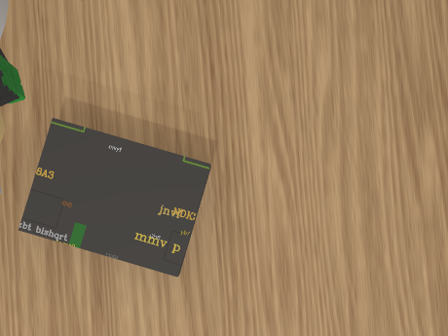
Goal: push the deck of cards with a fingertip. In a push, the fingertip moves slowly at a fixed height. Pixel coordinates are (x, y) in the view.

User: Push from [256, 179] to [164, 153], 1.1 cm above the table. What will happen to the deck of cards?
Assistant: It slides, and turns counterclockwise by about 20° (seen from above).
